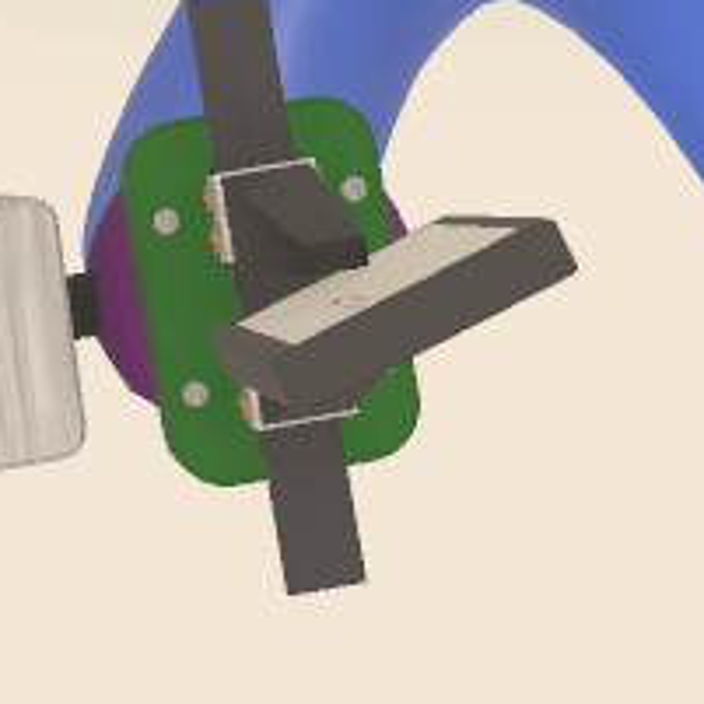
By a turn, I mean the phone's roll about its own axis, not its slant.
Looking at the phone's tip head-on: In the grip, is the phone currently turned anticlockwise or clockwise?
Anticlockwise
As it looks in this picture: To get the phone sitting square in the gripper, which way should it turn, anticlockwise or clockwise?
Clockwise
